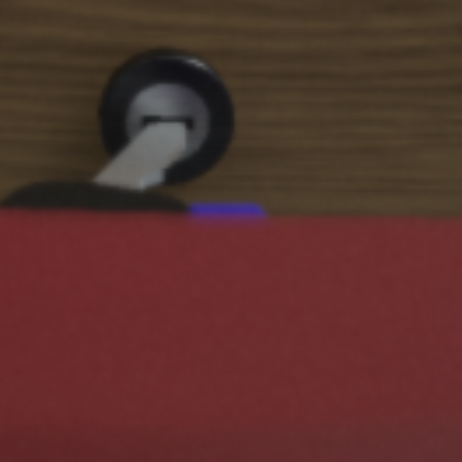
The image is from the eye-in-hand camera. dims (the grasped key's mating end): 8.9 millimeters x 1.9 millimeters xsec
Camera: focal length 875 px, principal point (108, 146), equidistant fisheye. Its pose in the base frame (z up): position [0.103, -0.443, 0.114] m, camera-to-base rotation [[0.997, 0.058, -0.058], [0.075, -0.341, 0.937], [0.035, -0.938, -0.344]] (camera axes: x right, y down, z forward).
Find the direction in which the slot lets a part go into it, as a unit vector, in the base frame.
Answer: [-0.09, 1.00, 0.00]
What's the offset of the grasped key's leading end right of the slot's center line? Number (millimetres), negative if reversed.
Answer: +1.5
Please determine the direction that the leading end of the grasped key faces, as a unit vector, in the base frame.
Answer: [0.25, 0.97, 0.00]
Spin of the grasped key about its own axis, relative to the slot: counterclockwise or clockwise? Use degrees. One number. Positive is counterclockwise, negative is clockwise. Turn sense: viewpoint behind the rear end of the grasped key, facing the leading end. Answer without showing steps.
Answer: 0.0
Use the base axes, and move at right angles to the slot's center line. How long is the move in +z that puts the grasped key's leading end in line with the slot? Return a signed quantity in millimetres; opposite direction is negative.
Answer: -0.1
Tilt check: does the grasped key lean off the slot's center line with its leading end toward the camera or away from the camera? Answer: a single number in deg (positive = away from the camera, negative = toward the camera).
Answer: +6.4
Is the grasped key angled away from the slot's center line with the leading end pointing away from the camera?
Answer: yes
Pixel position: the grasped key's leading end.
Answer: (177, 127)
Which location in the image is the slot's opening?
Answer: (167, 123)
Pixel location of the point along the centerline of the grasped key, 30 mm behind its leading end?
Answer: (125, 188)
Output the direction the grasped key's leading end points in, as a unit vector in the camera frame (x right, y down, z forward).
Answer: [0.33, -0.31, 0.89]
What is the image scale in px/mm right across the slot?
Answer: 5.6
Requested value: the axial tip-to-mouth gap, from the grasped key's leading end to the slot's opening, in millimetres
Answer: 2.8 mm
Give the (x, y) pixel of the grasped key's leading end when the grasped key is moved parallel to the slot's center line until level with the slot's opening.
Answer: (176, 122)
